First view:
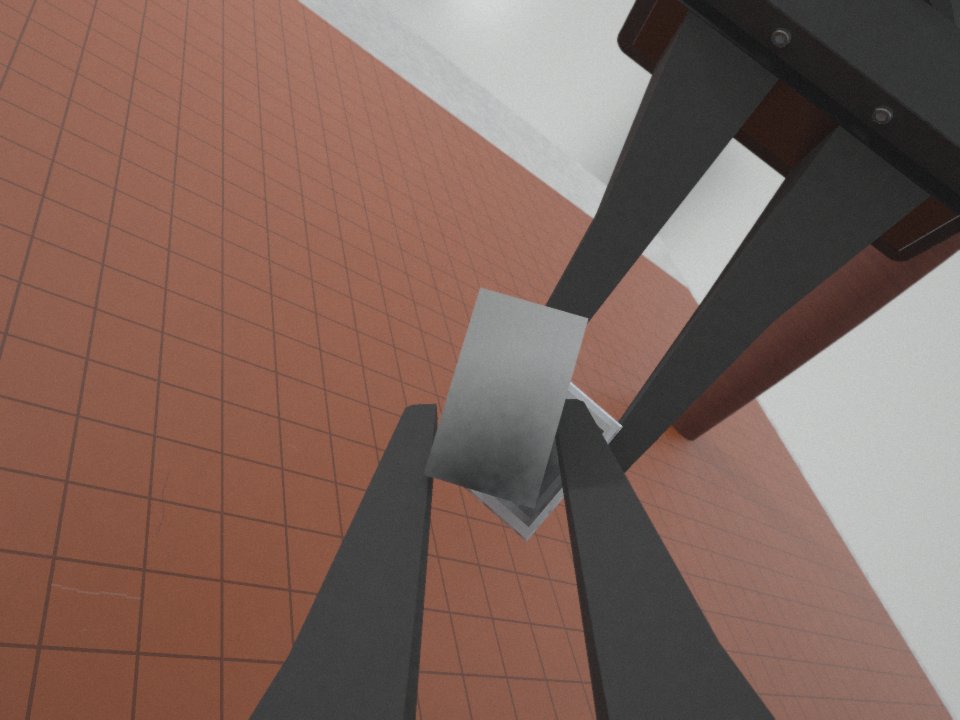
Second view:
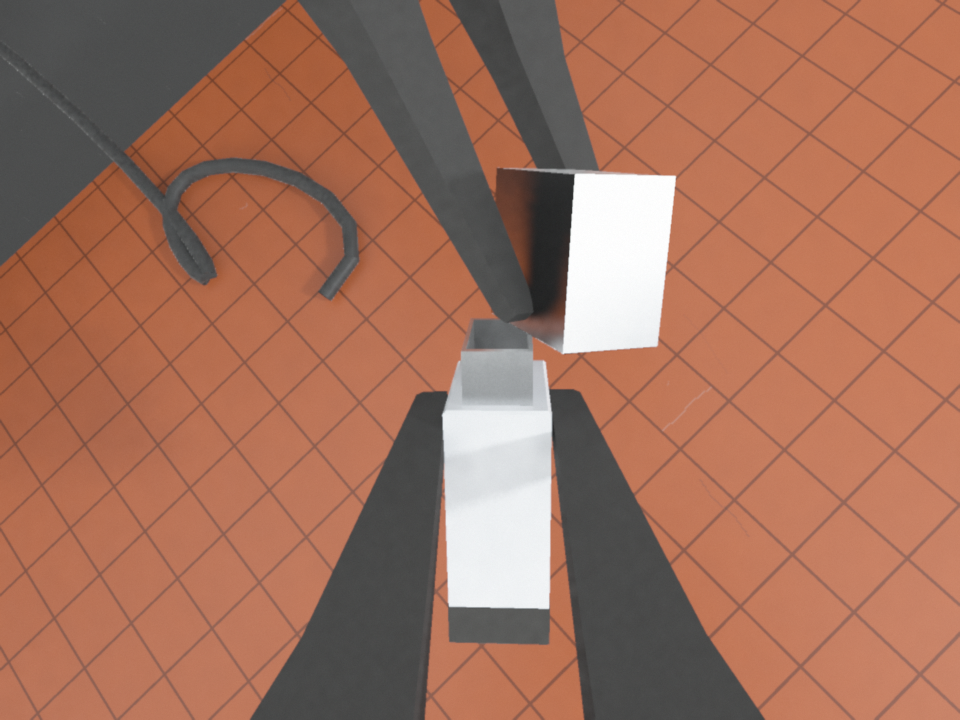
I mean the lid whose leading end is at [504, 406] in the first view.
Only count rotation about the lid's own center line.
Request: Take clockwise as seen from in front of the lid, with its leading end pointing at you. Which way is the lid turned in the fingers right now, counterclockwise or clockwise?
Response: counterclockwise
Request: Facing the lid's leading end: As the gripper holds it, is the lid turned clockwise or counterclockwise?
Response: counterclockwise
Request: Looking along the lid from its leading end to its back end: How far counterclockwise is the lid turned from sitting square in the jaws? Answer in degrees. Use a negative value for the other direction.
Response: +18
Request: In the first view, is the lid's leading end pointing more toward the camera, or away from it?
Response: away
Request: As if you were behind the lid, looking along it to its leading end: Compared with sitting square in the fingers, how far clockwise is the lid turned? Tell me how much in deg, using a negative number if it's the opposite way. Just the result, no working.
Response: +18
